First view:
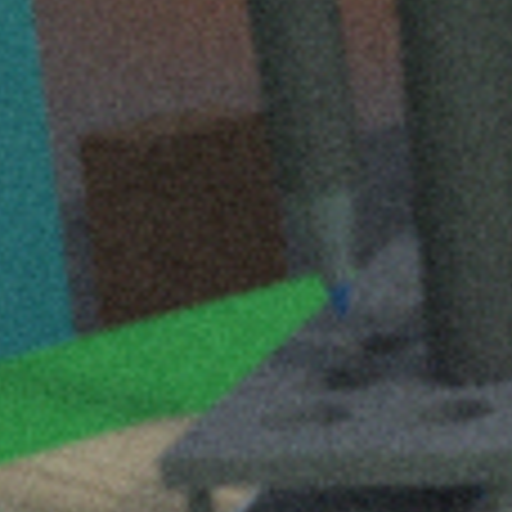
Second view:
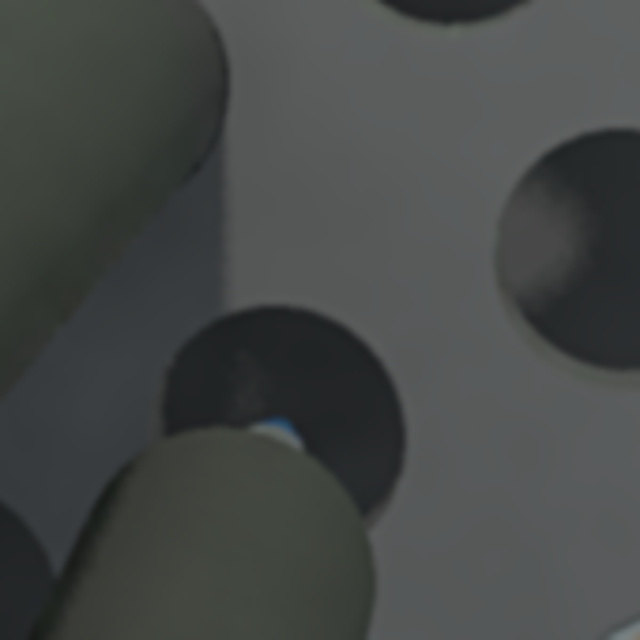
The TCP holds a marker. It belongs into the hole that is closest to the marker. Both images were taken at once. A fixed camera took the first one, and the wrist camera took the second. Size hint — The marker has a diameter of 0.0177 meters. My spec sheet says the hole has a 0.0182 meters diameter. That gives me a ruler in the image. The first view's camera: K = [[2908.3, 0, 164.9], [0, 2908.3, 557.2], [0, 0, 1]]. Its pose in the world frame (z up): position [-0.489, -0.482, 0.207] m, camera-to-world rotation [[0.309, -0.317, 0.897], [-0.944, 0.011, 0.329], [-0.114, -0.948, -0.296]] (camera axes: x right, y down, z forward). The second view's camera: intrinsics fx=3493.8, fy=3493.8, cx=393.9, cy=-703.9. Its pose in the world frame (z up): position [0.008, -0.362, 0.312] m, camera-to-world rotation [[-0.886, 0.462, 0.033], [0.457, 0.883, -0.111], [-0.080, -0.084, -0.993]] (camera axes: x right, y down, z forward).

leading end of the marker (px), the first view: (342, 316)
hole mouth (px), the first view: (341, 379)
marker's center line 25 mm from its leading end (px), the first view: (322, 192)
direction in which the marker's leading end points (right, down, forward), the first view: [0.17, 0.96, 0.23]
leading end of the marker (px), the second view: (278, 432)
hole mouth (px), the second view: (277, 437)
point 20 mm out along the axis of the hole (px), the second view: (241, 511)
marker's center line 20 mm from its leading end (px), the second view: (240, 539)
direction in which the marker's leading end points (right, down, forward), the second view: [0.08, 0.00, 1.00]
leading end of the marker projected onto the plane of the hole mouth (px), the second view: (300, 385)
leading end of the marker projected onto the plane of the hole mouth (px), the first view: (348, 383)
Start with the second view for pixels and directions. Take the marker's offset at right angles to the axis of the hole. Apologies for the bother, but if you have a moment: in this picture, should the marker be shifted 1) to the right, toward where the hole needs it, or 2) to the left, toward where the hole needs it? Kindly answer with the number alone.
2
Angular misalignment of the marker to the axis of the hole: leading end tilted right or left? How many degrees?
0°
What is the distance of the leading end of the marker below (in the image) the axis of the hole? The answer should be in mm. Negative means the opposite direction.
-3.6
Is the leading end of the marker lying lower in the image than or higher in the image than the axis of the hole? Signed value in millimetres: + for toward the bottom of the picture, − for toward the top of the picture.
-3.6
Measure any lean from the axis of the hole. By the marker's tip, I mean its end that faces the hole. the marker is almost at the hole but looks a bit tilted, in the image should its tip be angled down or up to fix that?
its tip should be angled down.
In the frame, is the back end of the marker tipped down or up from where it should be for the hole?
down
